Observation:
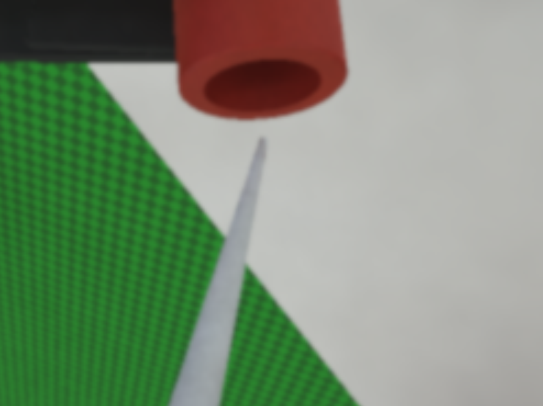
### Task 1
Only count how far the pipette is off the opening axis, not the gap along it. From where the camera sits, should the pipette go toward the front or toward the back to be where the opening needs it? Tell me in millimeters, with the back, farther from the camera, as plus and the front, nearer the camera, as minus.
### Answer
-6.1 mm

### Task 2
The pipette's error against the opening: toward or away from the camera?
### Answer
Away

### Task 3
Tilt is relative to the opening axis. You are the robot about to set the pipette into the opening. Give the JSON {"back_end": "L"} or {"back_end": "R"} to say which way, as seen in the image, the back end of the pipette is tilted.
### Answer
{"back_end": "L"}

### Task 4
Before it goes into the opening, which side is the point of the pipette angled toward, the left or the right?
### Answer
It's angled toward the right.
